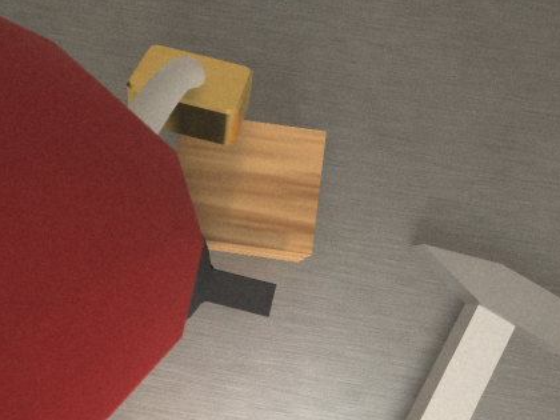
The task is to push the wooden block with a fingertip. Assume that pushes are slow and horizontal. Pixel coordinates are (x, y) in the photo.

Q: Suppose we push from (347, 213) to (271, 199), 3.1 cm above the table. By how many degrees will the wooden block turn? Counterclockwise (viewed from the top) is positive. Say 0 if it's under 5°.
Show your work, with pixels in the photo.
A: In the photo, it goes mostly left.
The center of mass is at (246, 195).
The push's line passes through the center of mass.
Pushing left, through the center of mass, slides it with almost no turn.
Answer: 0
